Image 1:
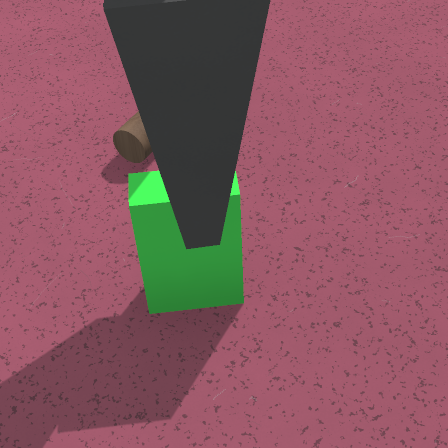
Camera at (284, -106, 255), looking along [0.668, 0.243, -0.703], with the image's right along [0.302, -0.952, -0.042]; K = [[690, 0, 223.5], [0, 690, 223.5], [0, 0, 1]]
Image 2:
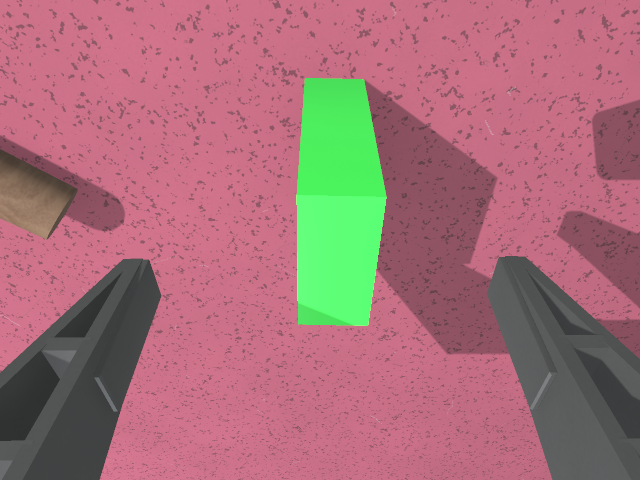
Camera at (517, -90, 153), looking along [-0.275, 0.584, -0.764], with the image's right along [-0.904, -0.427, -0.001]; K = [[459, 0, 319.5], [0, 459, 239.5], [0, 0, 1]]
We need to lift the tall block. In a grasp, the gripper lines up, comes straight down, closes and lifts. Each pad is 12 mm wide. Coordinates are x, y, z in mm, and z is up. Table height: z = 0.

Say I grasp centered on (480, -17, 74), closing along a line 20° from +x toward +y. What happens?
The fingers miss it, and close on air.
